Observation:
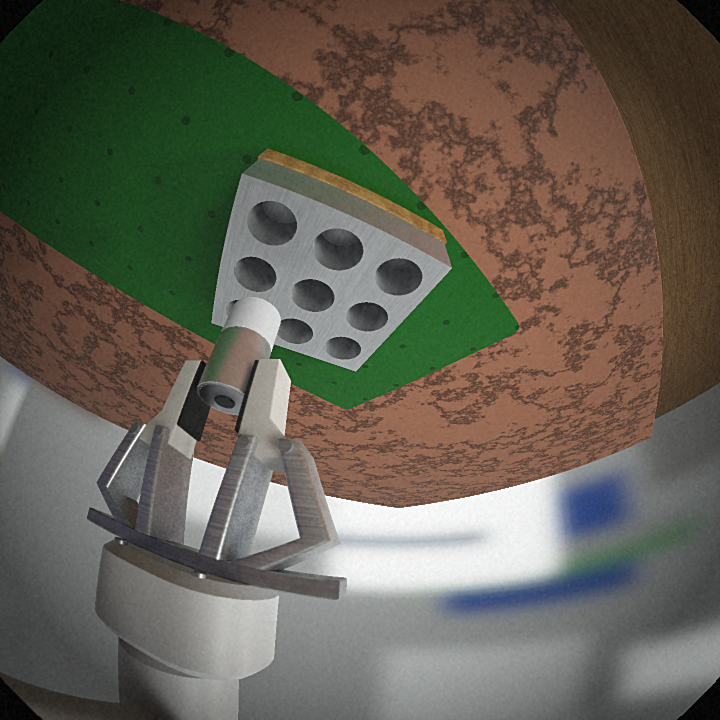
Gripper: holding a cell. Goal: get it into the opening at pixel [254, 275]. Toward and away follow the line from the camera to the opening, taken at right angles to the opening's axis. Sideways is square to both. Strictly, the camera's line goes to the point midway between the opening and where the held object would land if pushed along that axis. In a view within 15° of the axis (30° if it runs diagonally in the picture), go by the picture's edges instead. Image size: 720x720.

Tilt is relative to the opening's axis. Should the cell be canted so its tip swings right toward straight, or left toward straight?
Left
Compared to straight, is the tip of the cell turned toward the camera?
No
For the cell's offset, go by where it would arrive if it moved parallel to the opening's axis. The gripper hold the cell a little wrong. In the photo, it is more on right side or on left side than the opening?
Right side
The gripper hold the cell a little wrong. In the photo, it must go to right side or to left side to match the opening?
Left side
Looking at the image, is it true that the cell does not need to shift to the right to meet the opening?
Yes
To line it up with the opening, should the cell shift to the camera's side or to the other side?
the other side
